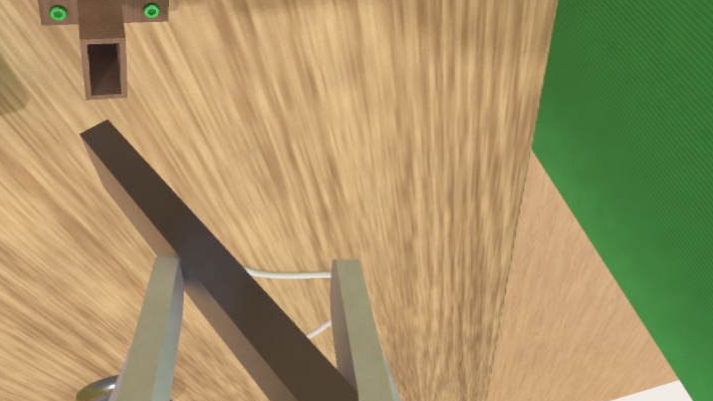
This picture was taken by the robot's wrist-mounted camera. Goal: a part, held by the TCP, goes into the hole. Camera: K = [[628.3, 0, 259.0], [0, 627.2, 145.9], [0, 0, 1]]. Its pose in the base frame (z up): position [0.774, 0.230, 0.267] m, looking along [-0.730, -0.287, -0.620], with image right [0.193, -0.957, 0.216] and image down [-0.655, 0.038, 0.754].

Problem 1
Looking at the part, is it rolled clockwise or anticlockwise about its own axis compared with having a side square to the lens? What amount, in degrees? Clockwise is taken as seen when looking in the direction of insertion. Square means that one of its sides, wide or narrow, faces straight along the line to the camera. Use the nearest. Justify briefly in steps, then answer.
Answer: Across its tip, its midline runs from [94, 157] to [113, 147]
Square to the camera, that would run from [95, 159] to [112, 145]
So it's rolled about 13° clockwise
Final answer: 13 degrees clockwise
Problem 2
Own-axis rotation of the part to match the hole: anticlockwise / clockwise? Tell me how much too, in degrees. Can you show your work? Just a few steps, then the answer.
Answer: Across its tip, its midline runs from [94, 157] to [113, 147]
Matched to the hole, that would run from [93, 155] to [114, 148]
So it's rolled about 13° anticlockwise
Final answer: 13 degrees clockwise
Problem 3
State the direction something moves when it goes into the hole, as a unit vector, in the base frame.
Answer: [0.00, 0.00, -1.00]
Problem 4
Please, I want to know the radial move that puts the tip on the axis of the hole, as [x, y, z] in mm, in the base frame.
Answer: [-0.3, -1.9, 0.0]
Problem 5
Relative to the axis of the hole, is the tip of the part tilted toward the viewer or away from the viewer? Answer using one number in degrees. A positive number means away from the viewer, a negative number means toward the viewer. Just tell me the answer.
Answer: 16
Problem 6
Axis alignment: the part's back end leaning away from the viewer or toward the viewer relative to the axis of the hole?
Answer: Toward
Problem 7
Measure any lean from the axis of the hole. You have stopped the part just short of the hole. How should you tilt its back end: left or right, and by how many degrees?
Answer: Left, 21°
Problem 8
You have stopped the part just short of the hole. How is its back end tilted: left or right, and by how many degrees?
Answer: Right, 21°
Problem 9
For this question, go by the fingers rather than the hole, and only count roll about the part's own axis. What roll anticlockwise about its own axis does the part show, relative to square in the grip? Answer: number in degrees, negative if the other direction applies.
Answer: 12
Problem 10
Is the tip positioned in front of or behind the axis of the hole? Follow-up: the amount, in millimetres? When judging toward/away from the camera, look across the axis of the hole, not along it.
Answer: 0.4 mm in front
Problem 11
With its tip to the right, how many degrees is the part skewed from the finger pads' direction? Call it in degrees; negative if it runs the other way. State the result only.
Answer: -35
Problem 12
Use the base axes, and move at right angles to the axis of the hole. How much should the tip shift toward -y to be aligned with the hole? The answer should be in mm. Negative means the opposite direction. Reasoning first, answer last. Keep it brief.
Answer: Move to the right ≈ 1.9 mm, along [0.07, -1.00, 0.00]
Move away from the viewer ≈ 0.4 mm, along [-1.00, -0.07, 0.00]
y: 1.9 × -1.0 + 0.4 × -0.07 = -1.9 mm
Final answer: 1.9
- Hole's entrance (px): [105, 70]
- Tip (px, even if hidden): [103, 152]
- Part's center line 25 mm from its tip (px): [156, 214]
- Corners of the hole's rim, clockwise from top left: [86, 44], [119, 43], [121, 94], [91, 95]
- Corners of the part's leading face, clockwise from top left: [83, 133], [103, 122], [123, 170], [104, 180]
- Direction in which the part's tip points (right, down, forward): [-0.57, -0.47, 0.67]
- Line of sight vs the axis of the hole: 42 degrees
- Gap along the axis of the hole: 26.8 mm
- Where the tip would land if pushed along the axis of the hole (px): [97, 69]
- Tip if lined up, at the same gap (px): [112, 152]
